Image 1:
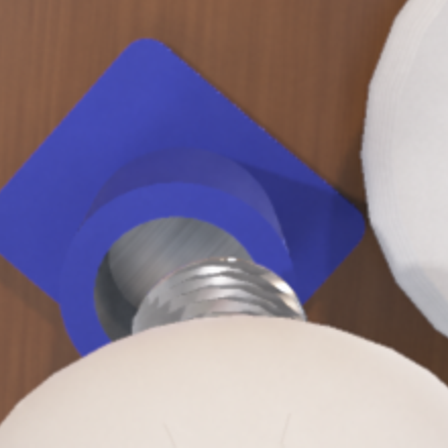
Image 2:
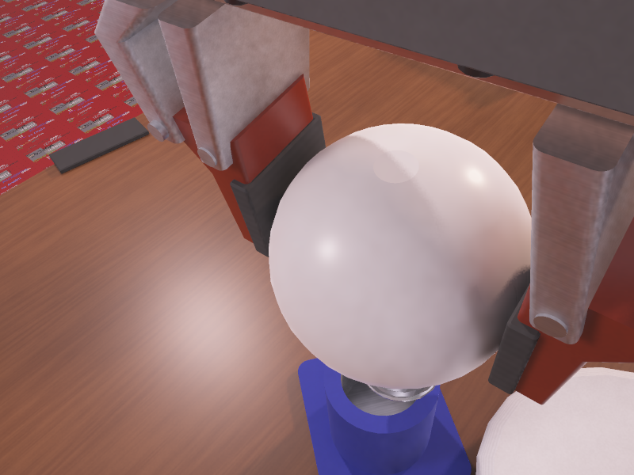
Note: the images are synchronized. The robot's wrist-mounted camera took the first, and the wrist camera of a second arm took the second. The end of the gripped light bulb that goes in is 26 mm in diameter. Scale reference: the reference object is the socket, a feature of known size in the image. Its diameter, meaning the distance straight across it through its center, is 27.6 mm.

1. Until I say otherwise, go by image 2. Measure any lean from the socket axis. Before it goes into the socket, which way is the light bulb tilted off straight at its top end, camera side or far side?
Camera side
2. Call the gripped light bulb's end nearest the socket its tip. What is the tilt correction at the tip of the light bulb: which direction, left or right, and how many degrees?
Left, 3°
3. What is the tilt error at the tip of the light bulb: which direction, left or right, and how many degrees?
Right, 3°
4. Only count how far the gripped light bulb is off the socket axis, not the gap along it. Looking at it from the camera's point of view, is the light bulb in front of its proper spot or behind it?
front
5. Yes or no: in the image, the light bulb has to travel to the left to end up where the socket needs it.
Yes
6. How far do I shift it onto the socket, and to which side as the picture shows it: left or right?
5.7 mm to the left
